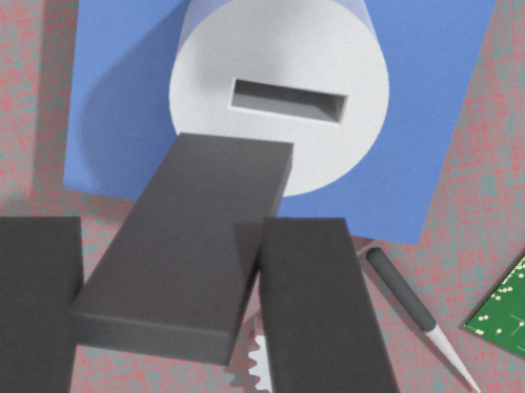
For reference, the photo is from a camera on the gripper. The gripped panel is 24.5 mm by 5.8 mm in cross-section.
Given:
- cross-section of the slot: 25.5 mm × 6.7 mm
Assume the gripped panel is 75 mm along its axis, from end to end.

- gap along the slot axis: 20.8 mm
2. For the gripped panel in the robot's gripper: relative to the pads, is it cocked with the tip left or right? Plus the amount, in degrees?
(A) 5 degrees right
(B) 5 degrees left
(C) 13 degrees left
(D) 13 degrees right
D
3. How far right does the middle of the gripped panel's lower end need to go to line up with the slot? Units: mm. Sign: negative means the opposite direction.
11.5
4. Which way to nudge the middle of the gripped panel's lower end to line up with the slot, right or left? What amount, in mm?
right, 11.5 mm
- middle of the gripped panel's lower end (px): (236, 149)
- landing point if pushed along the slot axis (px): (237, 113)
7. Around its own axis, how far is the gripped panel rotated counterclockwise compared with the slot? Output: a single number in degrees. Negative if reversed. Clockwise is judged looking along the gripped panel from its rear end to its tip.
8
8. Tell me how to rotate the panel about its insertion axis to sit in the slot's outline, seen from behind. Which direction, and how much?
Clockwise, 8 degrees
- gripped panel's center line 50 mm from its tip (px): (184, 259)
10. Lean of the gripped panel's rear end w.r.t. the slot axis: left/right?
left
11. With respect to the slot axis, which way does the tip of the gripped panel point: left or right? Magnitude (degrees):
right, 9 degrees
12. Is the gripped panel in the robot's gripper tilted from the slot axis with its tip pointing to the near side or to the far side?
far side
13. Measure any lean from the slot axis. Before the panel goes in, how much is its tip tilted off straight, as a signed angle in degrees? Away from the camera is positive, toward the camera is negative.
+2°
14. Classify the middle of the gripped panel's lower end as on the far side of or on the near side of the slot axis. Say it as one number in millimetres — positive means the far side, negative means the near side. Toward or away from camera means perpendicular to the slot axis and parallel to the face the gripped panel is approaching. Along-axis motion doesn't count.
2.3
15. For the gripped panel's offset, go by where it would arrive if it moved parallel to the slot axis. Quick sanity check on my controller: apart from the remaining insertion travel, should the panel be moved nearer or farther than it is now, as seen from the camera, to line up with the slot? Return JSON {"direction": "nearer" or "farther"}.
{"direction": "nearer"}
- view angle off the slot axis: 21 degrees
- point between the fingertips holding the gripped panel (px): (171, 251)
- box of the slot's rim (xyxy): [230, 79, 345, 124]
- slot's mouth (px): (287, 102)
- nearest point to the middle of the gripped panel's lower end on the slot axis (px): (290, 138)
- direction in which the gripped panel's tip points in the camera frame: [0.24, -0.49, 0.84]
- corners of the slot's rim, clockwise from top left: (235, 79), (345, 97), (339, 124), (230, 107)
